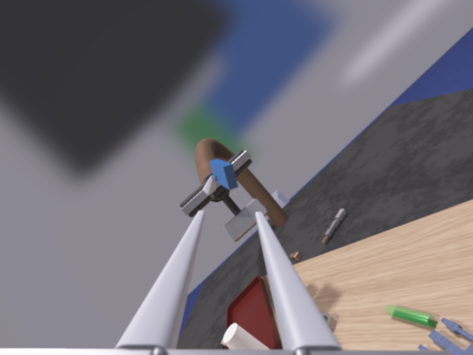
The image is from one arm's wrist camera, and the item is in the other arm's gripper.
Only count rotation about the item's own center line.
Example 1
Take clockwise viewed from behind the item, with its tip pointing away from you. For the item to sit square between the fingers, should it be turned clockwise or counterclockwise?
clockwise
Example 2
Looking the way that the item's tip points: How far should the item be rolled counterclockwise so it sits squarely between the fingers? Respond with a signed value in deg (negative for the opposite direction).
-23.9
